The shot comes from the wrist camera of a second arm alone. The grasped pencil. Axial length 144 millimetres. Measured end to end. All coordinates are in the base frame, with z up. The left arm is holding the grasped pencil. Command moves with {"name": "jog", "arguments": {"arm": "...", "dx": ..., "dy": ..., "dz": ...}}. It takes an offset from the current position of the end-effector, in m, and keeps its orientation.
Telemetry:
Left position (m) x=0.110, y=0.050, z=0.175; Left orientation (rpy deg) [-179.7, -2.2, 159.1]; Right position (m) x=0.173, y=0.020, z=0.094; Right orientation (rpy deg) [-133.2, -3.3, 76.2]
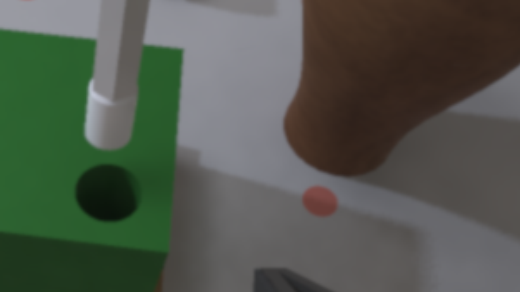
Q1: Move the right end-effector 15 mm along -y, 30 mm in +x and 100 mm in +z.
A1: {"name": "jog", "arguments": {"arm": "right", "dx": 0.030, "dy": -0.015, "dz": 0.100}}
